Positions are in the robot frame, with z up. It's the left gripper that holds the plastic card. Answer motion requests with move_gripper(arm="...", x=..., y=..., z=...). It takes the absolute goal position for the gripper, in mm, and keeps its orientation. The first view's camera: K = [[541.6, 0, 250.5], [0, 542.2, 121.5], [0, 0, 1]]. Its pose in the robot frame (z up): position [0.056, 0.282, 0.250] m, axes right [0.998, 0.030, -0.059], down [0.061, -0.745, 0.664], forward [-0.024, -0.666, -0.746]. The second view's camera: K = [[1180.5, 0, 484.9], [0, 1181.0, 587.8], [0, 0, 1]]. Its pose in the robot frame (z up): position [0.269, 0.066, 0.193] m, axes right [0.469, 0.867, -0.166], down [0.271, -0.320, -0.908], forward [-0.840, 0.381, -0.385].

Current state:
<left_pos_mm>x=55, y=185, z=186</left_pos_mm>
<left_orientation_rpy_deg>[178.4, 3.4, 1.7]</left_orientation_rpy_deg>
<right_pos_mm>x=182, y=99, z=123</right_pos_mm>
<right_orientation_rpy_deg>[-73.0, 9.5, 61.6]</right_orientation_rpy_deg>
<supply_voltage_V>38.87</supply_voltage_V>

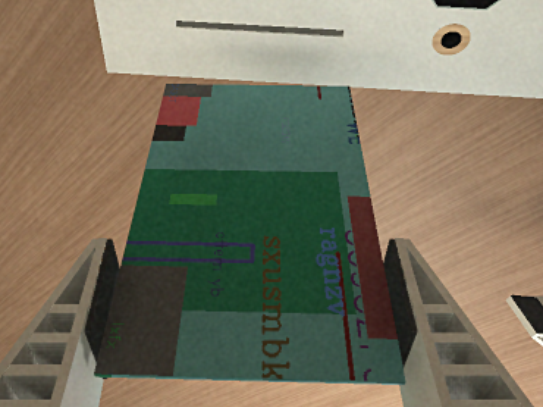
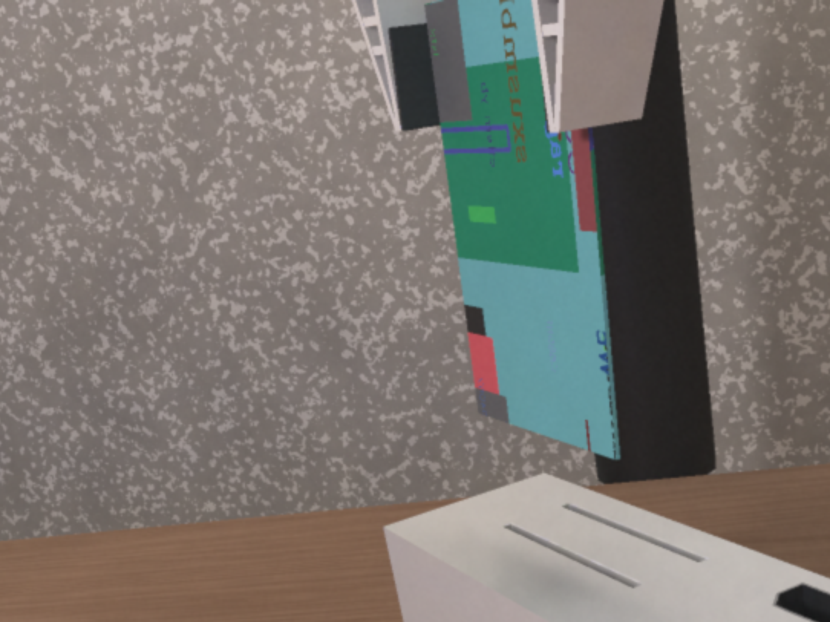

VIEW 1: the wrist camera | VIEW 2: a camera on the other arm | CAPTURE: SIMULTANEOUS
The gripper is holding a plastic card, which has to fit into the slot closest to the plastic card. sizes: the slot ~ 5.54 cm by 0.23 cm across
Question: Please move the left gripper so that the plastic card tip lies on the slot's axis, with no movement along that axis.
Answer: move_gripper(arm="left", x=54, y=187, z=186)
